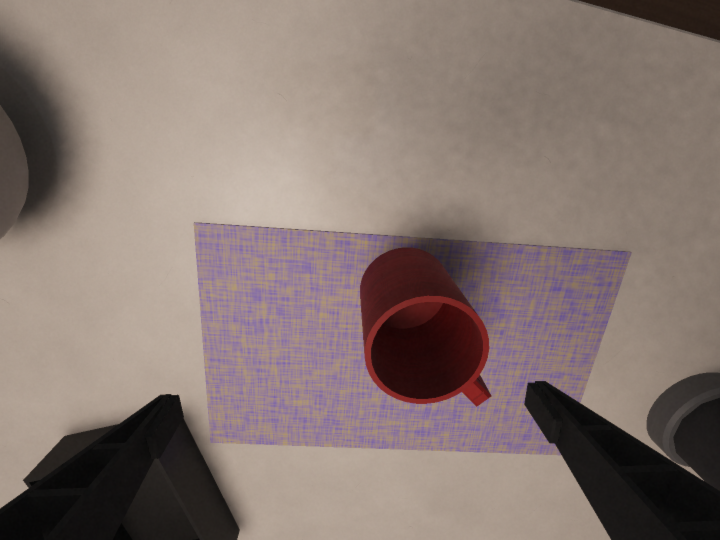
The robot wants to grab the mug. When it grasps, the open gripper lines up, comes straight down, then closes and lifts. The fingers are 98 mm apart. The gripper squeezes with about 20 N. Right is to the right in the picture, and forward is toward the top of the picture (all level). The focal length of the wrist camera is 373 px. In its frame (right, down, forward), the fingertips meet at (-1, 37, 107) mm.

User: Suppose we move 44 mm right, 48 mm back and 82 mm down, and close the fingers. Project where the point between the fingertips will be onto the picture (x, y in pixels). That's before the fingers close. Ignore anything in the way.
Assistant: (434, 368)

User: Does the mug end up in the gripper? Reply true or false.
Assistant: false

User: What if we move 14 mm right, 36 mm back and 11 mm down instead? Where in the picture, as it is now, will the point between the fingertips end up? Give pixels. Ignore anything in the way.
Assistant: (395, 463)

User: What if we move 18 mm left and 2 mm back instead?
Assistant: (291, 407)
